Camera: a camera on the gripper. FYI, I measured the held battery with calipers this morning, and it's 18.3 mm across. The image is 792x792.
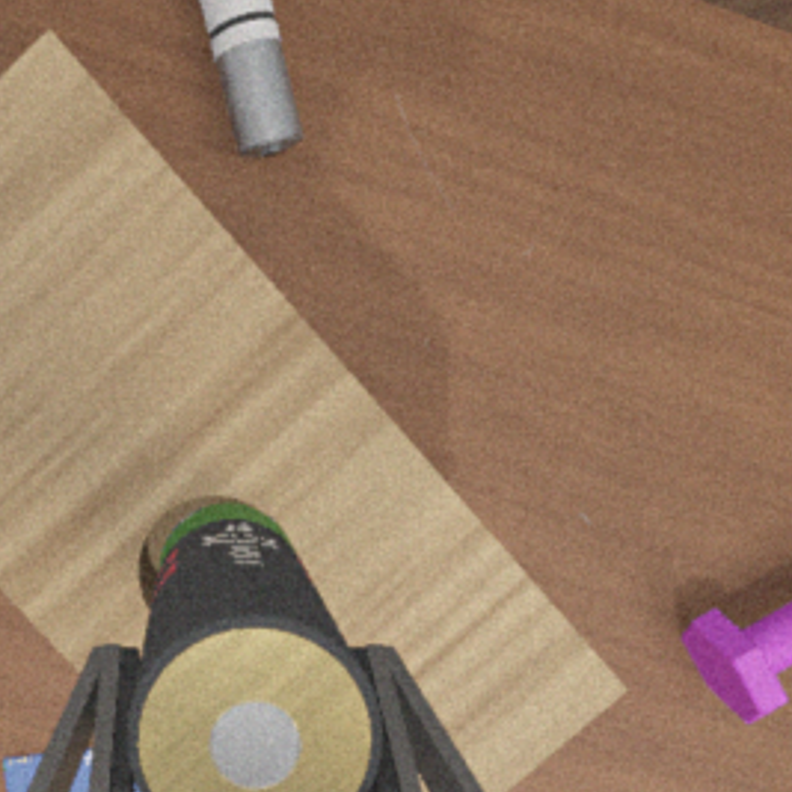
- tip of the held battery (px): (227, 570)
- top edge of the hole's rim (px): (214, 495)
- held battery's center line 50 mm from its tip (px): (244, 680)
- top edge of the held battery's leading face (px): (228, 502)
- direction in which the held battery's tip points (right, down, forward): [0.01, -0.17, 0.99]
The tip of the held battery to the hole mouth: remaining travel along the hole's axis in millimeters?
Unclear from nearly end-on: probably 0 to 9 mm. A look from the side would settle it.
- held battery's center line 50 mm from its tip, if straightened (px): (253, 661)
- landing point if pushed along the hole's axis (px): (227, 568)
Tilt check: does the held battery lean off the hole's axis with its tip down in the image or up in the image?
up
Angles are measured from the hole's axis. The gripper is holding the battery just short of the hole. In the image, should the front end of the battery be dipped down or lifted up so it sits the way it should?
down
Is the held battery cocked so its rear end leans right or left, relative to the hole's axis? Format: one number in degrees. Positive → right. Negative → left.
-0.8
